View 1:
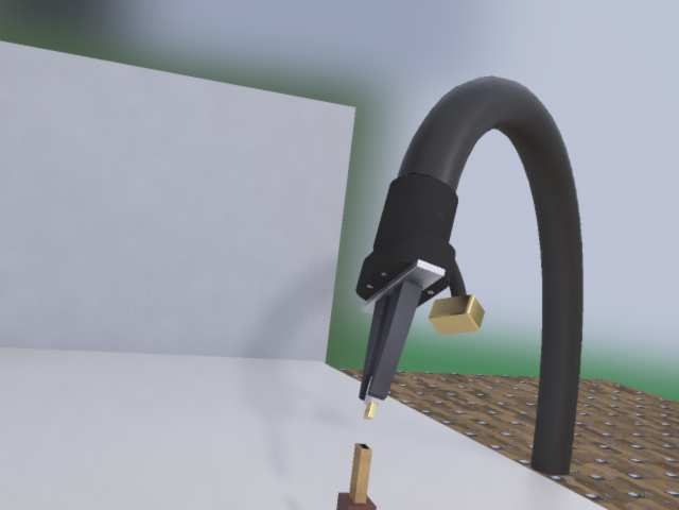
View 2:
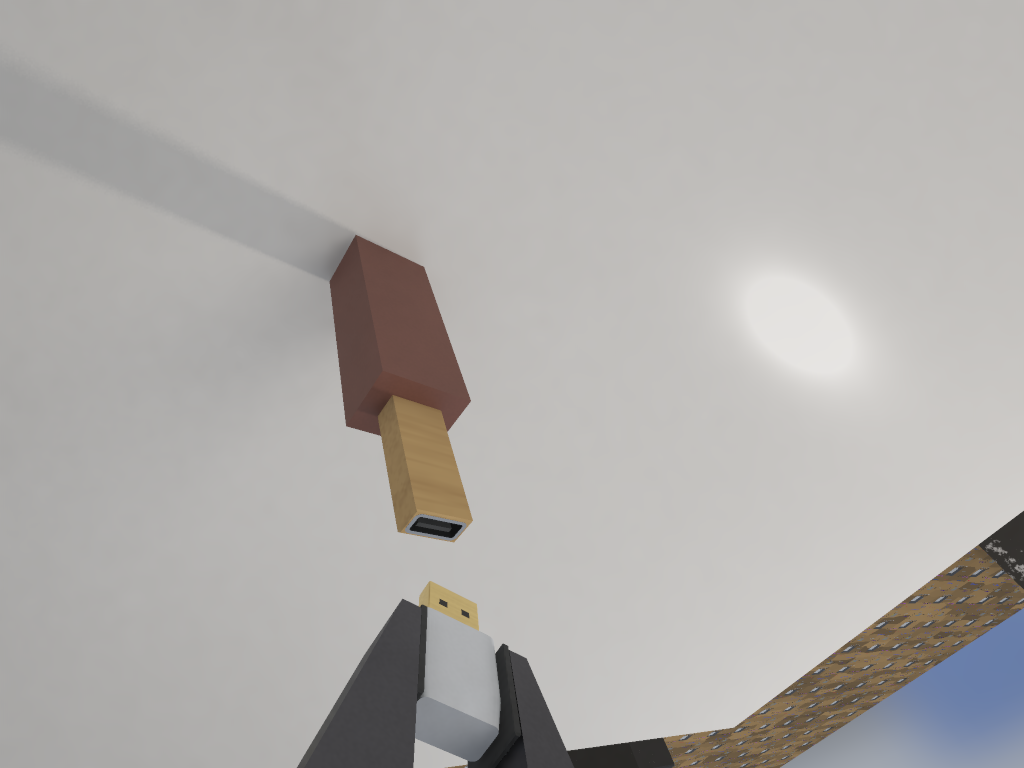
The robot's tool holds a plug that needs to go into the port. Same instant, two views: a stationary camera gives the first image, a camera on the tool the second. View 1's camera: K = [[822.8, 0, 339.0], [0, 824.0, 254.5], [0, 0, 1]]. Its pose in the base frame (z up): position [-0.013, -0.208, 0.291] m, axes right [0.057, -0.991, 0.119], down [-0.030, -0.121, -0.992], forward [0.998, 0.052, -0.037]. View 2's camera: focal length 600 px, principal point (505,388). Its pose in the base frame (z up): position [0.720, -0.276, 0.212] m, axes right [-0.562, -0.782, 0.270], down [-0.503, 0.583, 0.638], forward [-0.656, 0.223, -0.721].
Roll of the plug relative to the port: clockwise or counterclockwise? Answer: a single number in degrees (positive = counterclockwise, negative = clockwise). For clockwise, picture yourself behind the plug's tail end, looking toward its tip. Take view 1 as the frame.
-2

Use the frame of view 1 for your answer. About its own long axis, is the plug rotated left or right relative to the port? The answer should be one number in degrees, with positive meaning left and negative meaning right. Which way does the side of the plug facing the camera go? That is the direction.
2

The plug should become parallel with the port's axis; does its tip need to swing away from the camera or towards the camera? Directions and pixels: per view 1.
Away

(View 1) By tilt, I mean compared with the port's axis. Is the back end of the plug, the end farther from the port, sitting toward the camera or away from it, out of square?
Away from it

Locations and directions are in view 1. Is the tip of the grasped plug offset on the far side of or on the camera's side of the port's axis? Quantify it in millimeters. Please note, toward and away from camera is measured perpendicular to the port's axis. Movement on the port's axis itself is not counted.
3.1 mm to the far side

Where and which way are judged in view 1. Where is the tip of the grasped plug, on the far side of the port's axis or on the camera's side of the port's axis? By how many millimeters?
3.1 mm to the far side
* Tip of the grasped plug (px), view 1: (368,418)
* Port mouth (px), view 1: (363,446)
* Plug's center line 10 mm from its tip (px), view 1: (371,406)
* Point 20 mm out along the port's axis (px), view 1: (366,420)
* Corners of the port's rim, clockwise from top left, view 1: (358,443), (364,444), (369,448), (362,448)
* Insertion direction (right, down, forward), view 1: [-0.12, 0.99, 0.04]
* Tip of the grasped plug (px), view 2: (448,599)
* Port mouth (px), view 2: (436,527)
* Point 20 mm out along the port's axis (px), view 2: (453,600)
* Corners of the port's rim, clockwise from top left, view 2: (419,516), (463,525), (452,538), (408,530)
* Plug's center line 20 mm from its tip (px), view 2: (449,666)
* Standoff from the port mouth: 21.1 mm
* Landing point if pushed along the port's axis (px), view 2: (430,521)
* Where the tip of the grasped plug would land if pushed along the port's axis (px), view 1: (364,445)

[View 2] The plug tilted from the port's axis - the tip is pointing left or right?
Right

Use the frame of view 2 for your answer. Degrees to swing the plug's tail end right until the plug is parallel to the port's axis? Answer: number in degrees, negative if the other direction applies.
7
